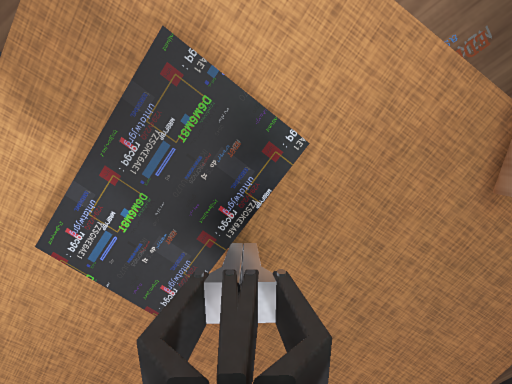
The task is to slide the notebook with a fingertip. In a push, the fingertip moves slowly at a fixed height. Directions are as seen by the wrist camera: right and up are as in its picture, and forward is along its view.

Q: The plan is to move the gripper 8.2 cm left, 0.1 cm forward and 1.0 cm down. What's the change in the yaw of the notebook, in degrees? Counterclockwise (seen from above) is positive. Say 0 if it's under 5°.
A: -31

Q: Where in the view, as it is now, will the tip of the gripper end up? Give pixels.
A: (123, 272)

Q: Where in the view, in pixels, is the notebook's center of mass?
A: (170, 194)

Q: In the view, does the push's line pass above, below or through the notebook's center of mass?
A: Below it

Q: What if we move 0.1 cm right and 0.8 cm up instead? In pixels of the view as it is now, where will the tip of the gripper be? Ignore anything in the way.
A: (244, 247)

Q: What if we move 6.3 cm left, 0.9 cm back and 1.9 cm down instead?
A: (144, 292)
